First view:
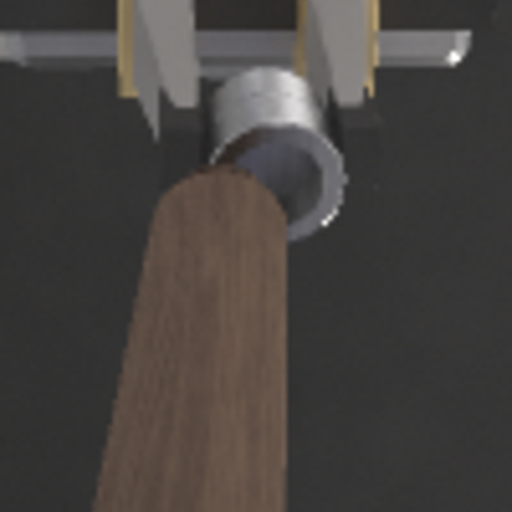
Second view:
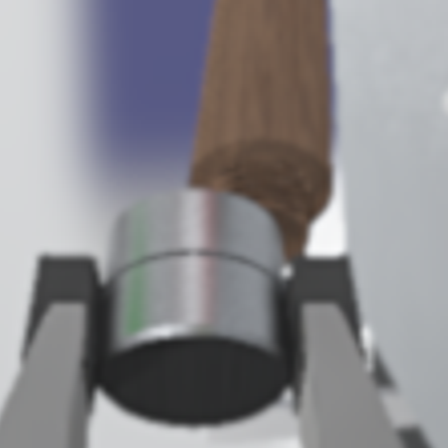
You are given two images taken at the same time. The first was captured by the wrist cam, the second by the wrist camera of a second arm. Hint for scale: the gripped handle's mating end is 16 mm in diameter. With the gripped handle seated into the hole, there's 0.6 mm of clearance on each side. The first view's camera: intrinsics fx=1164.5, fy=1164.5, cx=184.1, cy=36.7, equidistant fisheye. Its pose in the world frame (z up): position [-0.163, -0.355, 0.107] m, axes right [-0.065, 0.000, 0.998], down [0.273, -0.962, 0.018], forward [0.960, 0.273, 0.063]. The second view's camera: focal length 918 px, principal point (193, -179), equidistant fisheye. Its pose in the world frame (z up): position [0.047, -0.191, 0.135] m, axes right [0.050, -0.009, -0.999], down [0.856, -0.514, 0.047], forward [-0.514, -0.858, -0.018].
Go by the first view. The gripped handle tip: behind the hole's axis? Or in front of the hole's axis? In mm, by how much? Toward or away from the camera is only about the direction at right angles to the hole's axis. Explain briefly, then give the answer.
The first view: tip at (223, 201), hole at (275, 185)
The second view: tip at (258, 240), hole at (193, 247)
Let g be the gap along the axis, d the offset away from the first view's camera, and s the offset to the right in the first view
s ≈ -9.4 mm
In the first view it looks 1.0 mm out along the axis: 0.49 g + 0.87 d + 0.04 s = 1.0
In the second view it looks 0.8 mm out along the axis: 0.75 g - 0.65 d + 0.1 s = 0.8
Solving: g = 2.5 mm, d = 0.2 mm
So: 0.2 mm behind

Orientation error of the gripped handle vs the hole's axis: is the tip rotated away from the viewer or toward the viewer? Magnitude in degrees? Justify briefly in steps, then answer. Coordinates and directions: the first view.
Tip at (223, 201)
50 mm back along its center line: (204, 378)
If it were straight, that would be at (239, 379)
The difference has a component of 4.4 px toward the viewer
At about 5.69 px/mm, that's 4.4 / 5.69 = 0.8 mm
Its back end leans asin(0.8 / 50) = 1° that way, so its tip points away from the viewer
So: 1 degree away

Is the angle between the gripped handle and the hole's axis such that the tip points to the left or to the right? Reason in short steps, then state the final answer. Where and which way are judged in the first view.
Tip at (223, 201)
50 mm back along its center line: (204, 378)
If it were straight, that would be at (239, 379)
The difference has a component of 34.8 px to the left
At about 7.33 px/mm, that's 34.8 / 7.33 = 4.7 mm
Its back end leans asin(4.7 / 50) = 5° that way, so its tip points to the right
So: right
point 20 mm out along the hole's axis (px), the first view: (285, 245)
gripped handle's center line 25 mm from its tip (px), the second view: (264, 130)
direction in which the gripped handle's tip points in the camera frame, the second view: [-0.10, 0.37, -0.92]
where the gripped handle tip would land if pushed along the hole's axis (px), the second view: (259, 253)
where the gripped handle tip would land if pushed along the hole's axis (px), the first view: (222, 194)
